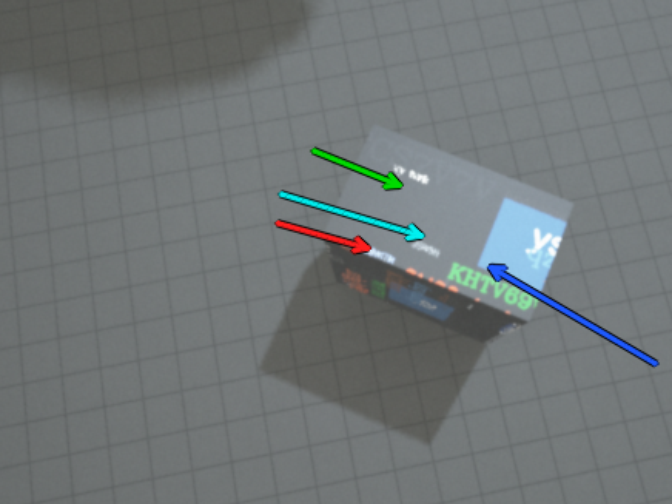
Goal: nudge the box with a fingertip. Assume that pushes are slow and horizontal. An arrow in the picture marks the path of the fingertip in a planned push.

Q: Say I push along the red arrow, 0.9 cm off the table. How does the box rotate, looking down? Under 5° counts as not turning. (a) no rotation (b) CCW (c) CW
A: a
